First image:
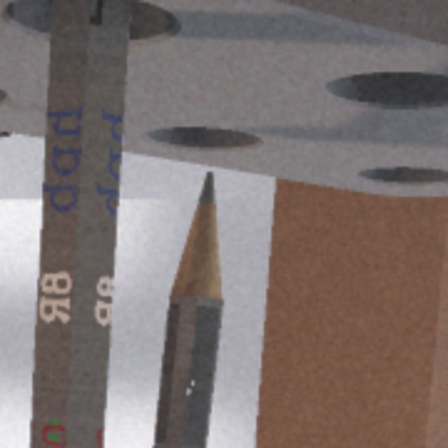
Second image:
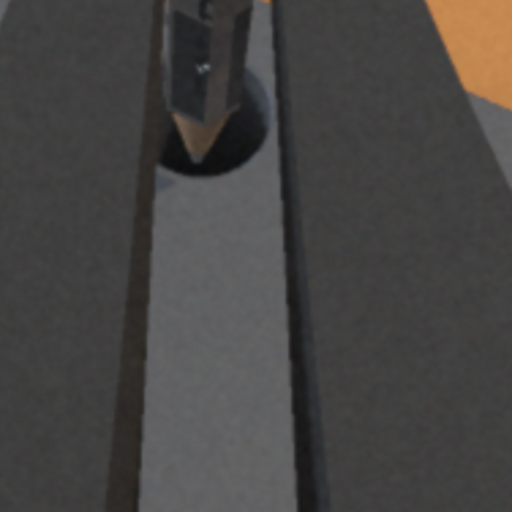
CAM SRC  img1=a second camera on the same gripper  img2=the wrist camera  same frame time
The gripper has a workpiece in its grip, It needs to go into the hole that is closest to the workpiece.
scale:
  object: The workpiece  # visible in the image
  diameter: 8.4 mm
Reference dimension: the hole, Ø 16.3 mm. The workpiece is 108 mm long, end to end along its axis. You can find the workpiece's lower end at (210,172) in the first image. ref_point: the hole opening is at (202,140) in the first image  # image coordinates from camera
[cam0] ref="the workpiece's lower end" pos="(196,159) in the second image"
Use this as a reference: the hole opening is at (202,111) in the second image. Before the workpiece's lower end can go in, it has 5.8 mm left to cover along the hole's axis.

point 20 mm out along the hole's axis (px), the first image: (192,283)
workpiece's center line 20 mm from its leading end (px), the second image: (203,74)
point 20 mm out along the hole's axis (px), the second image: (200,25)
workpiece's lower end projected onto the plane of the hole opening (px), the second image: (197,181)
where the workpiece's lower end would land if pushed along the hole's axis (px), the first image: (213,127)

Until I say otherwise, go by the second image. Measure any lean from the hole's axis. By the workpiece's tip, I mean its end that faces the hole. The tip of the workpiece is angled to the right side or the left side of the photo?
It is angled to the left side.

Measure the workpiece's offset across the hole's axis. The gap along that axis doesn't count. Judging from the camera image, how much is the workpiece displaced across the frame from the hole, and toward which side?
0.7 mm toward the left

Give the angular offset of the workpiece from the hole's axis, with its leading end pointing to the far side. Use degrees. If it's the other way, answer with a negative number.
1

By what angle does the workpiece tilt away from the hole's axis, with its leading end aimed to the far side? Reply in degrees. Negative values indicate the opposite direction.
1

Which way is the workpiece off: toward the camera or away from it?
Toward the camera, 8.8 mm.

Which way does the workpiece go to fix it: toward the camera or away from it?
Away from the camera, 8.8 mm.

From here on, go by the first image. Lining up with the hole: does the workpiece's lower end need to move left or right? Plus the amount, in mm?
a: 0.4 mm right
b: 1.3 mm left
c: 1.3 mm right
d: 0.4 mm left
b

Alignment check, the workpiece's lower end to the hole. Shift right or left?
left
